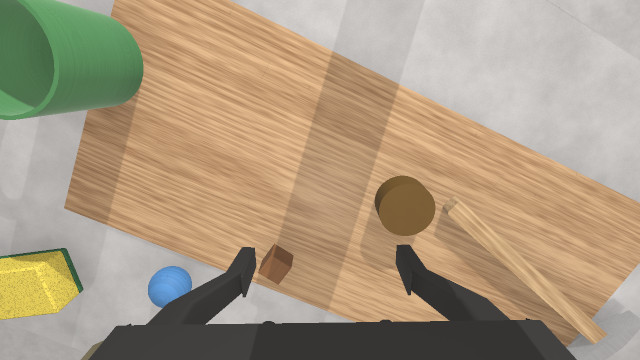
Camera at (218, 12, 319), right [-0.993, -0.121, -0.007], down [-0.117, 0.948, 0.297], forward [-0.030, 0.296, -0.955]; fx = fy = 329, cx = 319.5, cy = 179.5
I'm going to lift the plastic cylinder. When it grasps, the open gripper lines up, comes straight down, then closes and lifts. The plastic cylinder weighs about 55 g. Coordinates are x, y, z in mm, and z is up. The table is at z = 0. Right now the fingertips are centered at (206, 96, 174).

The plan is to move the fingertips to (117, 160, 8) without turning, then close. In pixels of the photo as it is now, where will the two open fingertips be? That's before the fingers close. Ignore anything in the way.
(367, 237) and (434, 236)

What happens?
The fingers miss it, and close on air.
